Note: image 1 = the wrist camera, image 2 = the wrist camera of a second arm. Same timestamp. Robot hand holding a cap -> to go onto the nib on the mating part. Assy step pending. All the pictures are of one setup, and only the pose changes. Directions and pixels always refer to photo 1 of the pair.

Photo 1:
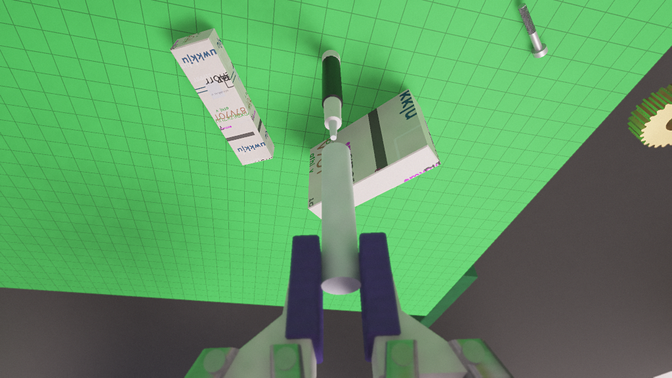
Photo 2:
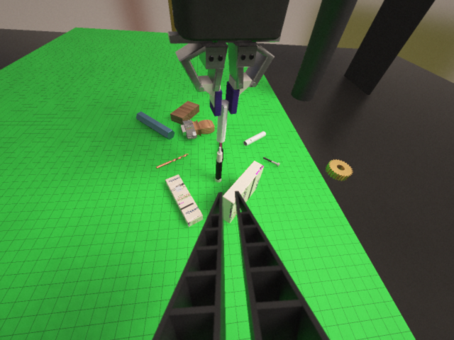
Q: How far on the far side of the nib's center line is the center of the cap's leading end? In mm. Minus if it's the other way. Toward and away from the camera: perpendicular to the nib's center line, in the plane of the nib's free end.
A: -1.6

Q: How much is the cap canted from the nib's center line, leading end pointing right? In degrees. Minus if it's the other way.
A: 0
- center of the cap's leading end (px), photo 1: [335, 152]
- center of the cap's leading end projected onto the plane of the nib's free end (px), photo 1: [335, 134]

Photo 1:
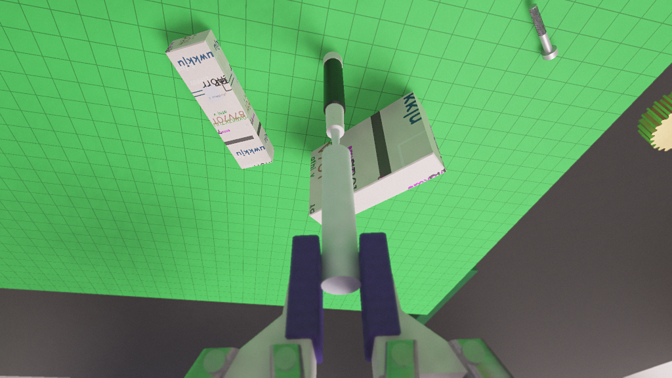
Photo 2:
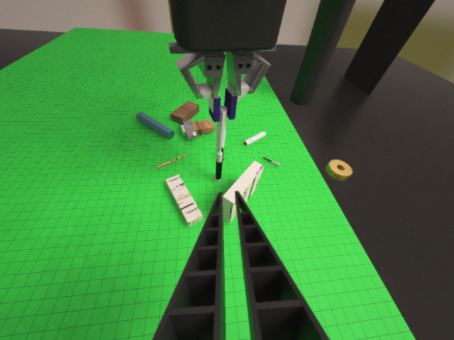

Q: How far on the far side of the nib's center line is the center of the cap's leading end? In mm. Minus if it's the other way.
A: 0.0

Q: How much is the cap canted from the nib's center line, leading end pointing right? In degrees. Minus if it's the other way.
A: 0
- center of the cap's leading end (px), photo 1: [336, 154]
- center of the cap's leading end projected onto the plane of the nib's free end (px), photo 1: [335, 148]

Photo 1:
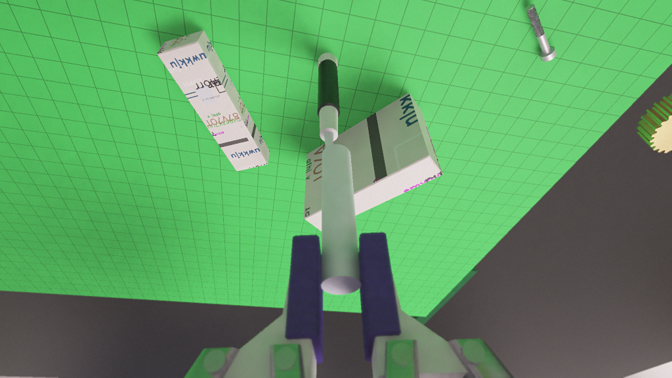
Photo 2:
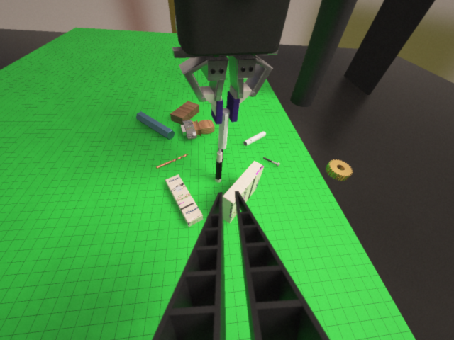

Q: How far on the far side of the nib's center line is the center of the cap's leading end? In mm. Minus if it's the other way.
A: +0.8

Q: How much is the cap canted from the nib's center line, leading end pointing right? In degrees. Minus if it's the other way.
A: 0
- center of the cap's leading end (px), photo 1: [336, 154]
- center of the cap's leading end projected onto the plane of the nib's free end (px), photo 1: [336, 152]

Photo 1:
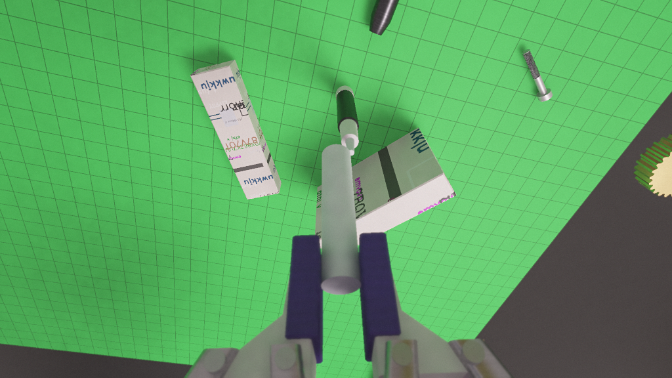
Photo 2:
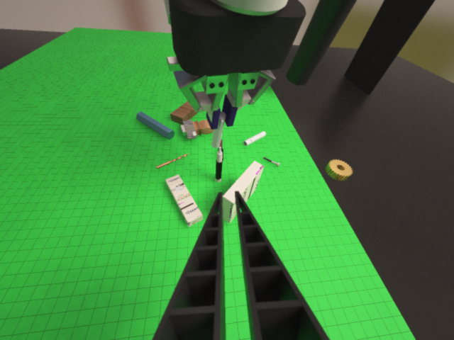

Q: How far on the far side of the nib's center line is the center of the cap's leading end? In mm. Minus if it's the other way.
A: -2.1
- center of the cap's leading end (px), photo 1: [336, 154]
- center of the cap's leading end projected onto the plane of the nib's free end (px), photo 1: [336, 149]
